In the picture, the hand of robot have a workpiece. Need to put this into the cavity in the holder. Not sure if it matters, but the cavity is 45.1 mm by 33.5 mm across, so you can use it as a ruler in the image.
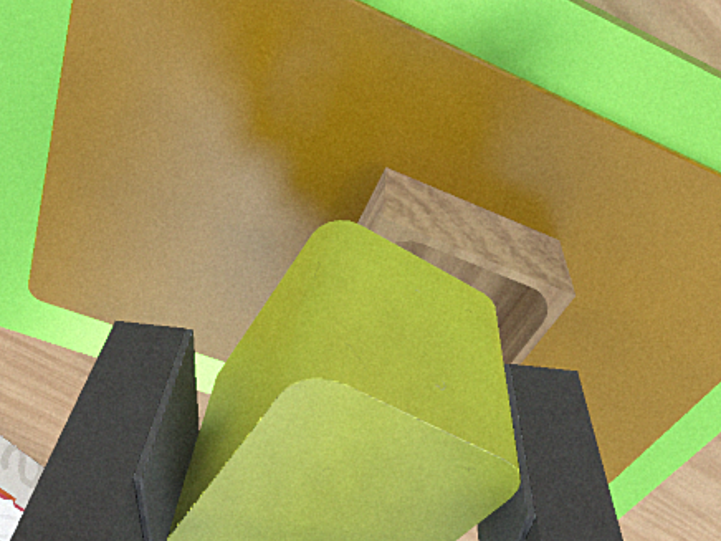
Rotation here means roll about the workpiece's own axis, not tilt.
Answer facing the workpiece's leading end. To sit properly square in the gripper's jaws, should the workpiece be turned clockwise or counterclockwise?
Clockwise

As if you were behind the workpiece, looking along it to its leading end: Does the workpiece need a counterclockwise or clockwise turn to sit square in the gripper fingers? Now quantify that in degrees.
Counterclockwise, 25°

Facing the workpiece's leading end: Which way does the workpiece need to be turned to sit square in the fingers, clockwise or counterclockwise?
Clockwise

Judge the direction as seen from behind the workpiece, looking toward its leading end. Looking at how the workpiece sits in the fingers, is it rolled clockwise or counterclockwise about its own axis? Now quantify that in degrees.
Clockwise, 25°

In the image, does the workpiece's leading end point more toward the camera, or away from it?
Away
